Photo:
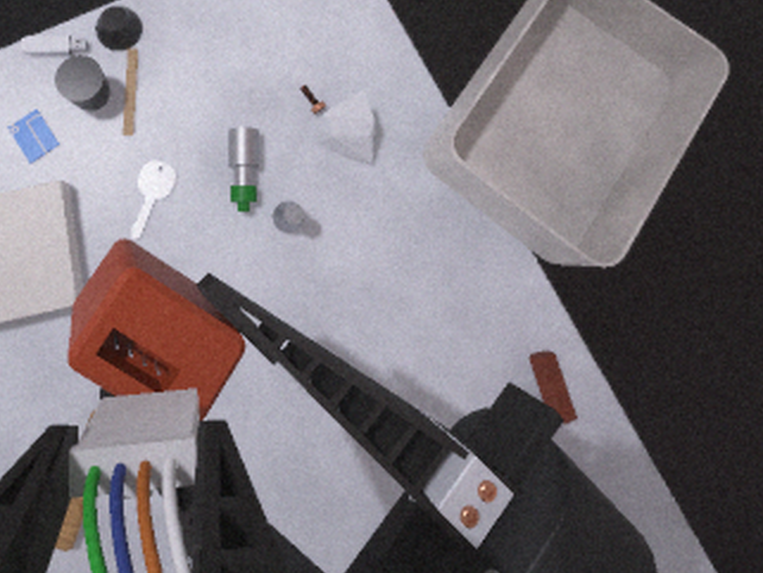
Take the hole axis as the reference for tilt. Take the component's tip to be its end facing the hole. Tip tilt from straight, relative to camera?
6° away from the camera.
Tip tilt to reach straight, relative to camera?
6° toward the camera.
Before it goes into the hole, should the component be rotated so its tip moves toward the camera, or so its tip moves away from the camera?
It should be rotated so its tip moves toward the camera.
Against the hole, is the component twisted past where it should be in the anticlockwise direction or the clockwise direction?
anticlockwise
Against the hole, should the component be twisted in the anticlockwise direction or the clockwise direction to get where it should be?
clockwise
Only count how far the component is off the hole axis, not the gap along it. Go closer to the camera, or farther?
Closer.
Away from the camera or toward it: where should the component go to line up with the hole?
Toward it
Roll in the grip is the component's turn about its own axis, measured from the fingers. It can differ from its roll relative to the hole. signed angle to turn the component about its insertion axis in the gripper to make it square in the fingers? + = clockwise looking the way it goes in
+4°
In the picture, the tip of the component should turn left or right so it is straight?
left
